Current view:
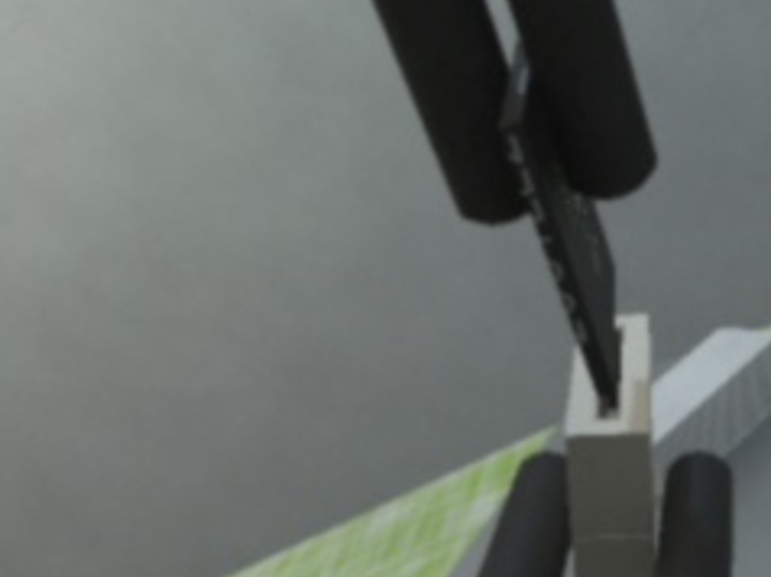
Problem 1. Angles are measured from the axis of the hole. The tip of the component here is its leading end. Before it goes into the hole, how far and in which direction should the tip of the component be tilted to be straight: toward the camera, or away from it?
10.3° toward the camera
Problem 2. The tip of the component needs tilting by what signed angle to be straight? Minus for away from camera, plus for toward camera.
+10.3°
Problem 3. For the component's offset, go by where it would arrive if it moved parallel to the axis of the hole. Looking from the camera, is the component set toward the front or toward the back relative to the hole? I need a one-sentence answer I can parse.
It is set toward the front.
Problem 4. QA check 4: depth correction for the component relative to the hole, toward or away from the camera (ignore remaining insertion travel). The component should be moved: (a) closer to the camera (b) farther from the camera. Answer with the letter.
b
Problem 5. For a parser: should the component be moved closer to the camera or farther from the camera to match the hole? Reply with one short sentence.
It should be moved farther from the camera.
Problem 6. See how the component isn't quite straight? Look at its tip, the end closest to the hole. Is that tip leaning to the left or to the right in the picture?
Right
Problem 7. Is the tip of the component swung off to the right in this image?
Yes.
